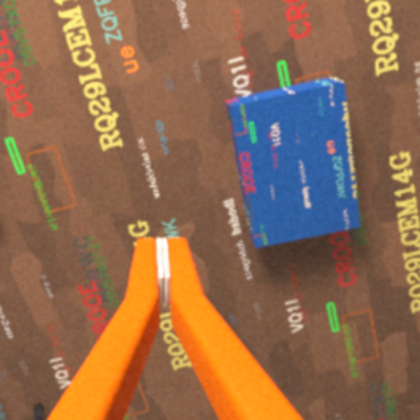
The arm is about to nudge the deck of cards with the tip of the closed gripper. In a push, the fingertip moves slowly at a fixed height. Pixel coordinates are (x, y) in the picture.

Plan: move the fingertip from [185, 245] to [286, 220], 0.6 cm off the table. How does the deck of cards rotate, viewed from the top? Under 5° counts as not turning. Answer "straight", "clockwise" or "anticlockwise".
anticlockwise
